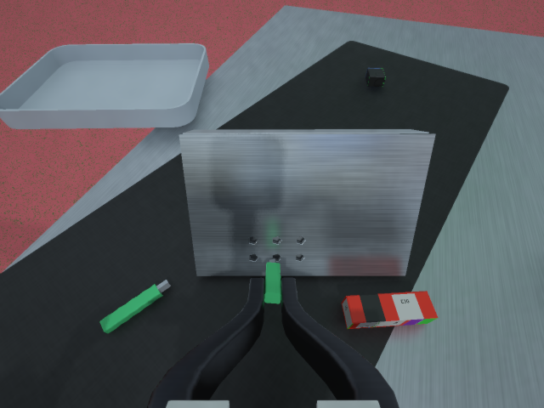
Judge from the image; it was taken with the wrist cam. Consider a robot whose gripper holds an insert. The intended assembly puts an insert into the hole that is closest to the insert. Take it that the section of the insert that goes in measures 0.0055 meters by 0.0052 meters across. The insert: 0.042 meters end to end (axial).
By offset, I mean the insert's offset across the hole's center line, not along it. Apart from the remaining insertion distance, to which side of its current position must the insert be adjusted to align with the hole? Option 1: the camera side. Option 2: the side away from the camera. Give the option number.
1

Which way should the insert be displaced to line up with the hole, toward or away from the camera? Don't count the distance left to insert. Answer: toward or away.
toward

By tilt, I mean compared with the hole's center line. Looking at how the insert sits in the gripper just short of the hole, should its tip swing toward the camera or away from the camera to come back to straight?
Its tip should swing 10° toward the camera.

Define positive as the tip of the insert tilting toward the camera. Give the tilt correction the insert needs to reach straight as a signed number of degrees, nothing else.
10

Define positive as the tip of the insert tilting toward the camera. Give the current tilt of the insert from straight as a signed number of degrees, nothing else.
-10

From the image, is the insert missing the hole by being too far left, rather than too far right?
Yes

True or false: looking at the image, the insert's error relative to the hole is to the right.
False
